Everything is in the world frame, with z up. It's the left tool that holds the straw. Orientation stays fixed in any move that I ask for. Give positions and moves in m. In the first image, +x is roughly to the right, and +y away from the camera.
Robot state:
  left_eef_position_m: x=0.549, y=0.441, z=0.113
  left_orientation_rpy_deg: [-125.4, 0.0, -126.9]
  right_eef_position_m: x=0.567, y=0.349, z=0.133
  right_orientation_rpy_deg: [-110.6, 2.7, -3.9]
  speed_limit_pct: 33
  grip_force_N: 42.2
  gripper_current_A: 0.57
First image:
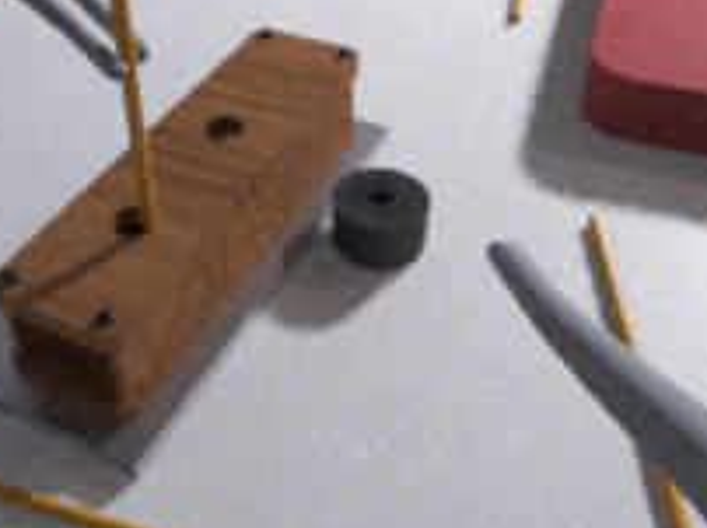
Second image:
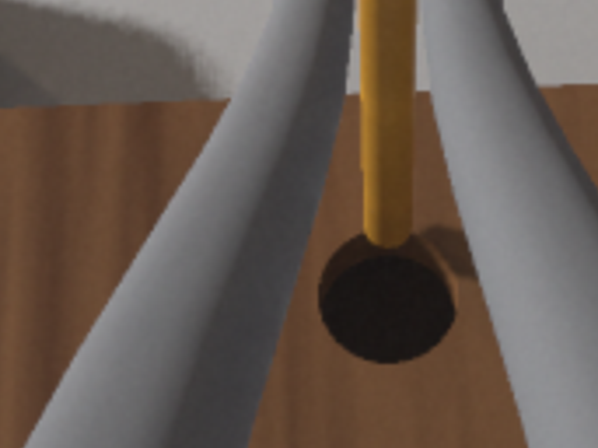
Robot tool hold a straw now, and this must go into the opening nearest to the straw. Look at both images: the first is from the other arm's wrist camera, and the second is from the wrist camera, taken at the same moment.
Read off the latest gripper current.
0.57 A
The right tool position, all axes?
x=0.567, y=0.349, z=0.133
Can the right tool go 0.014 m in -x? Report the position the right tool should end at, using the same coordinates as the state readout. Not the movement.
x=0.553, y=0.349, z=0.133
